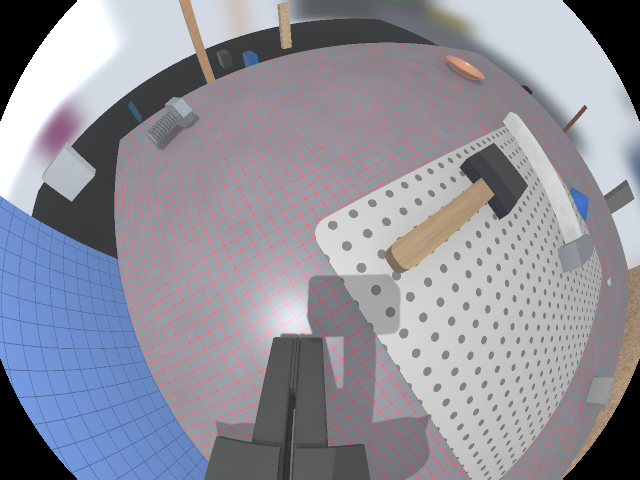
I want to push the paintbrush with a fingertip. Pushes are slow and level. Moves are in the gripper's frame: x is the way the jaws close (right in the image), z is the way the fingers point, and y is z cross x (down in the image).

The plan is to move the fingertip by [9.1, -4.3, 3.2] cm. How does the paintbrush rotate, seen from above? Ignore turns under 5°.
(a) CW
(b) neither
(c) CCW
b

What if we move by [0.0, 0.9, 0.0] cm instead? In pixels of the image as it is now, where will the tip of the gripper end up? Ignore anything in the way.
[299, 361]
